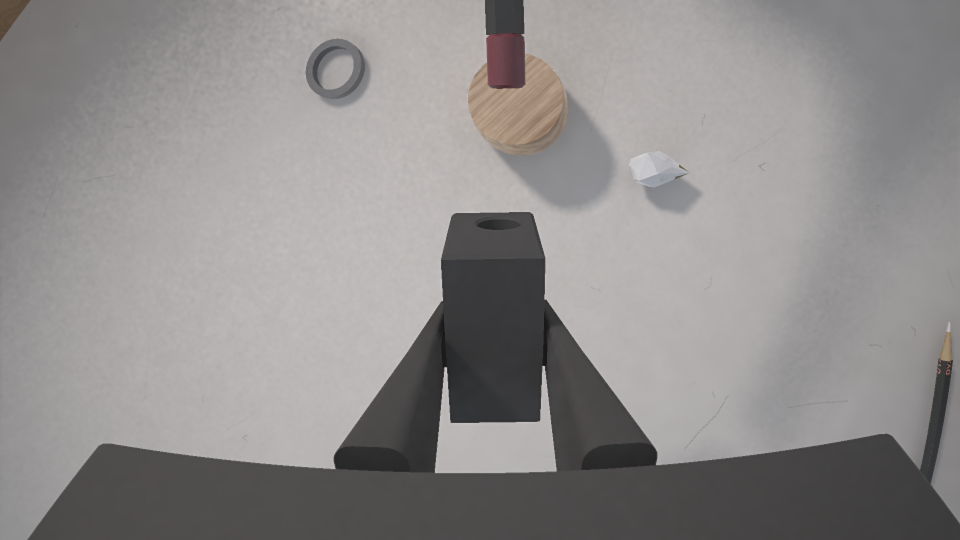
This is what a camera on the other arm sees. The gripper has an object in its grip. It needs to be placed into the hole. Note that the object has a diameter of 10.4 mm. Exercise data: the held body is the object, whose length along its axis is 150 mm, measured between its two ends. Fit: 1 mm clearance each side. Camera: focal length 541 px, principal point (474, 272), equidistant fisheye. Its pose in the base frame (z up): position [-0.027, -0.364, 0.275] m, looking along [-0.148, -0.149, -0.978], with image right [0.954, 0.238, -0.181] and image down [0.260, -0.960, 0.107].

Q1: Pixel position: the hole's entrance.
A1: (498, 222)
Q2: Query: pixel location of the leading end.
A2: (506, 88)
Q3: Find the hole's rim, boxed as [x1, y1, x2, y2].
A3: [477, 216, 520, 229]
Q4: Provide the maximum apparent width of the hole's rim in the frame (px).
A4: 43
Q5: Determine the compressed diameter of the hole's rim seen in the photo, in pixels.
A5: 12
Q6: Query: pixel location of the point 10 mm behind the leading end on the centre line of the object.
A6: (505, 52)
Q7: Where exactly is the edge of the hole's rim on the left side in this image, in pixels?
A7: (477, 222)
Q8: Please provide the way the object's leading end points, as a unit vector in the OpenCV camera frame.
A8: [0.03, 0.93, 0.37]
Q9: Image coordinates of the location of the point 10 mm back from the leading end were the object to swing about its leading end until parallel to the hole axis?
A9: (506, 52)
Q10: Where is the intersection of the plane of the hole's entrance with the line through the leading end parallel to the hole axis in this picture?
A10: (508, 220)
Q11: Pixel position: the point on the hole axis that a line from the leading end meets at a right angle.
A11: (496, 88)
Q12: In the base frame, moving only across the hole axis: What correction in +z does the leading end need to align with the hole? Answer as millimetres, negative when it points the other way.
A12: 2.6
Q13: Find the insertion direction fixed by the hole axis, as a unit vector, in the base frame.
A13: [0.21, -0.94, -0.27]
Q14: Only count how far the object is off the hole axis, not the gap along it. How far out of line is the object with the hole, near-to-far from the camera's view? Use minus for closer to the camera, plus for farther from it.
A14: +2.3 mm
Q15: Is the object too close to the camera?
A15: No.
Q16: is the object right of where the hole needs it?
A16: yes
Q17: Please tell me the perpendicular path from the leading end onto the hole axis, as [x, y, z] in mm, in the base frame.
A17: [-2.3, -1.3, 2.6]
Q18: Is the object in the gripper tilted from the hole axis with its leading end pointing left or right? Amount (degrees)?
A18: 0°
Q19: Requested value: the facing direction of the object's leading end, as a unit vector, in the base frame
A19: [0.22, -0.94, -0.27]
